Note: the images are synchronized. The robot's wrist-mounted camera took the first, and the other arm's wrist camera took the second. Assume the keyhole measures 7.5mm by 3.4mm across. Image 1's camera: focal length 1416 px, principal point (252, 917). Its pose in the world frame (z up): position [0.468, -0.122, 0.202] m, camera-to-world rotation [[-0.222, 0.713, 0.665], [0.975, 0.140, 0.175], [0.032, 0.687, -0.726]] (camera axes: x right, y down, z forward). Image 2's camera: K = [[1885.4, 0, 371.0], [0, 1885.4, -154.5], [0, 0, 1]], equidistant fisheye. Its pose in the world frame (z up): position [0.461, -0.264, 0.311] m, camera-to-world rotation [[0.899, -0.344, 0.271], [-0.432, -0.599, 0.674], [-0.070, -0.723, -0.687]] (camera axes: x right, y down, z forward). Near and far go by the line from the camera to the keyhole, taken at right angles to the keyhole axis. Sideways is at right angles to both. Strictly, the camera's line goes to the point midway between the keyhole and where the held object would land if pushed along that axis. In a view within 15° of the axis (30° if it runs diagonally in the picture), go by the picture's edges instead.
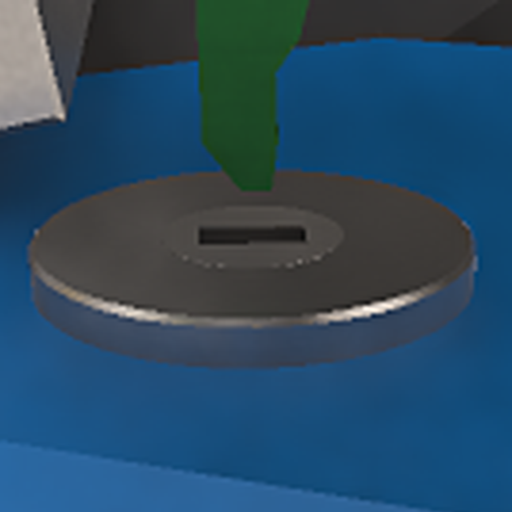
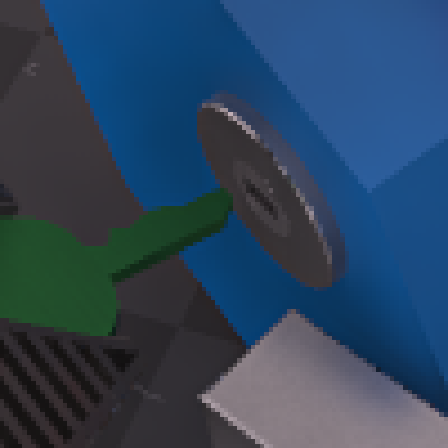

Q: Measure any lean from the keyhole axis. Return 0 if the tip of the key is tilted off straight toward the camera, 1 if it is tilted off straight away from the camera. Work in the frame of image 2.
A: 1

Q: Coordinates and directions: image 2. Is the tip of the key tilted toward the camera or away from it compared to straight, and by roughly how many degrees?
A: Away from the camera, 9°

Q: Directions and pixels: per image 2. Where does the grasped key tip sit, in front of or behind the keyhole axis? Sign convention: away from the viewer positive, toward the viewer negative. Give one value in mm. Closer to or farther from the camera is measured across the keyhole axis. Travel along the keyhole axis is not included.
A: -4

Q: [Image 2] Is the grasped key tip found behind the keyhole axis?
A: no
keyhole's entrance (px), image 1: (251, 235)
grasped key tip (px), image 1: (255, 179)
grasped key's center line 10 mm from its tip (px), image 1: (255, 11)
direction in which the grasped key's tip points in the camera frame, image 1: [0.01, 0.58, 0.82]
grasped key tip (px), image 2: (228, 197)
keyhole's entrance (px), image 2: (261, 198)
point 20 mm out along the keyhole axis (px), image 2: (145, 275)
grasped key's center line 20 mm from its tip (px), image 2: (107, 258)
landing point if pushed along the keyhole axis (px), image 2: (256, 178)
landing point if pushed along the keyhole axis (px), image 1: (256, 258)
